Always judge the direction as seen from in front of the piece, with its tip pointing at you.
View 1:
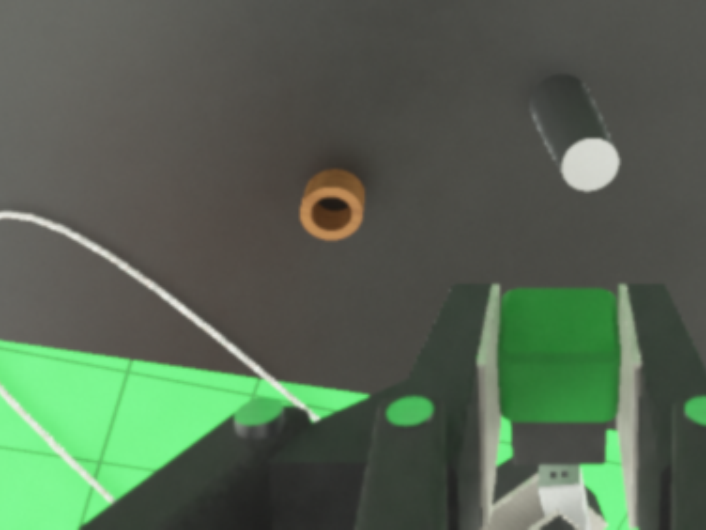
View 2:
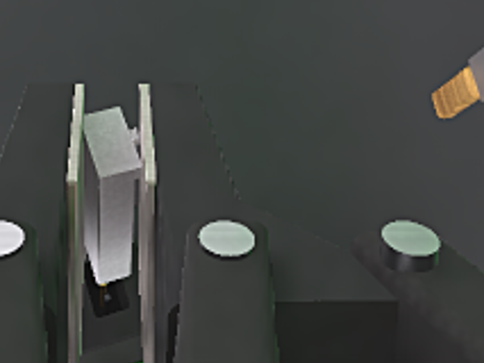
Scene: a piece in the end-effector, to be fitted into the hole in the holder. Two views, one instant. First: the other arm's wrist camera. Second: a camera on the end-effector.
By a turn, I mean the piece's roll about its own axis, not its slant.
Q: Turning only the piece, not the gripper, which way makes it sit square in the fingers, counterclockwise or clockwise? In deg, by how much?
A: counterclockwise, 17 degrees
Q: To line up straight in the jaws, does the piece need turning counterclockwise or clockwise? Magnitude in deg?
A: counterclockwise, 17 degrees
